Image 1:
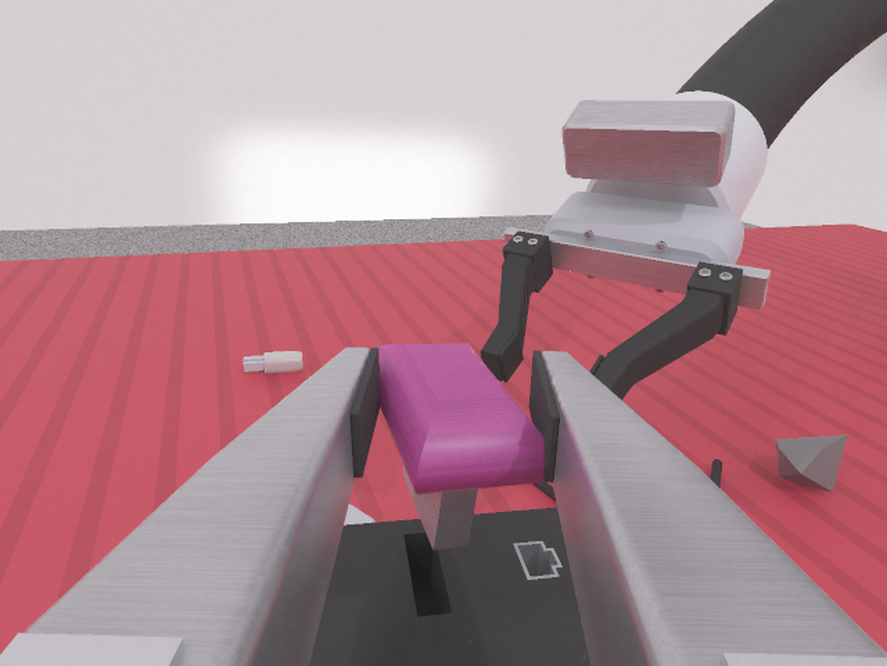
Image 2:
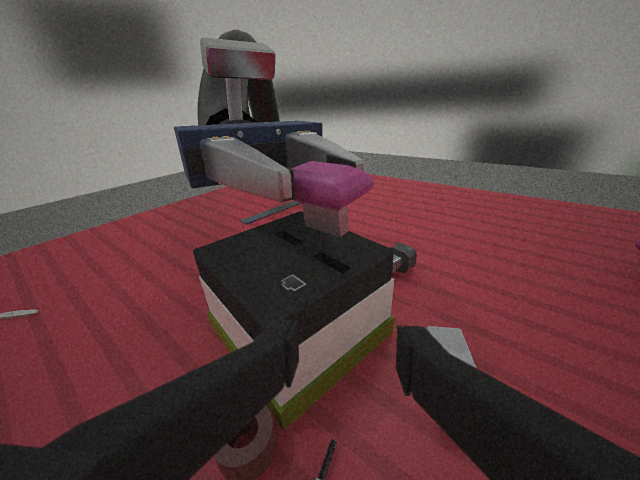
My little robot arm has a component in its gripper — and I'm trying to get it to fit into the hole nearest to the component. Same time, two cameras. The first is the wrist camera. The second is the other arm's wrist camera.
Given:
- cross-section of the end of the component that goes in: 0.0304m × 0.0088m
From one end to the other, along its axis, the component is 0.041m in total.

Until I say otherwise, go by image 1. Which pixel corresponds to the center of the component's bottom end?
[432, 509]
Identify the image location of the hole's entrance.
[426, 570]
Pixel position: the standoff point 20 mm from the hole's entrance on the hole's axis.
[428, 513]
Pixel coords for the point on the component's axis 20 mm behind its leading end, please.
[442, 444]
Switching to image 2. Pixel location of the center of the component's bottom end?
[326, 228]
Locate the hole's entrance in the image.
[331, 261]
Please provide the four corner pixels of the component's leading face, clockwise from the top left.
[306, 226], [314, 221], [347, 231], [339, 237]
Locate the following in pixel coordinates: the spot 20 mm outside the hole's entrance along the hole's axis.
[330, 236]
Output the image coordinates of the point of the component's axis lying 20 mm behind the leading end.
[323, 200]
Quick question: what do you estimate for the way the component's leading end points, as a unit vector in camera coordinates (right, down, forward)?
[0.11, 0.85, 0.51]
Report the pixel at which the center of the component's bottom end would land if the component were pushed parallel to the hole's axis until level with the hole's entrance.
[327, 260]
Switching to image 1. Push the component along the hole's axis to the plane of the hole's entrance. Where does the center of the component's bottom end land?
[428, 580]
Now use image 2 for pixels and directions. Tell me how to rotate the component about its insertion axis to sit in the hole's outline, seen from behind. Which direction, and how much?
Clockwise, 7 degrees
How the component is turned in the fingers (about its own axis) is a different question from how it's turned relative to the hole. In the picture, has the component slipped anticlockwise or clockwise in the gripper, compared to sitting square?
anticlockwise
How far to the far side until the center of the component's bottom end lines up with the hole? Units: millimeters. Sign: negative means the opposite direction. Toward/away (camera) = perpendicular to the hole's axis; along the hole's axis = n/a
-2.5
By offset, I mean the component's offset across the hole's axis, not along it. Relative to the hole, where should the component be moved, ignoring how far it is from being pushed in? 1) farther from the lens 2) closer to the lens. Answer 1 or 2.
2
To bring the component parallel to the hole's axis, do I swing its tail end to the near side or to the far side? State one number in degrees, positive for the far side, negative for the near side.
3
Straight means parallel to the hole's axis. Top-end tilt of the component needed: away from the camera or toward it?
The top end needs tilting 3° away from the camera.
